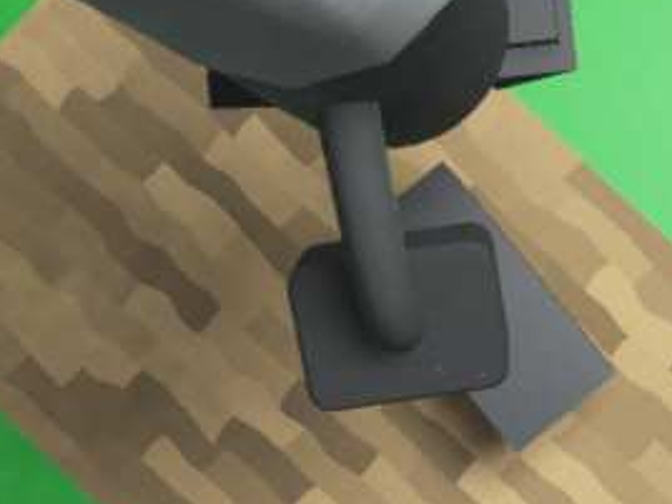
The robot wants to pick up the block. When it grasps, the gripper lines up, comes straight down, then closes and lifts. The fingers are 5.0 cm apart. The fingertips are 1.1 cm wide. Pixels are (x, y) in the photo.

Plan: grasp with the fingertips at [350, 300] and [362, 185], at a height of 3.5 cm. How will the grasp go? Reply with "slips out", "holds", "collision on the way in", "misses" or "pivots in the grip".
slips out
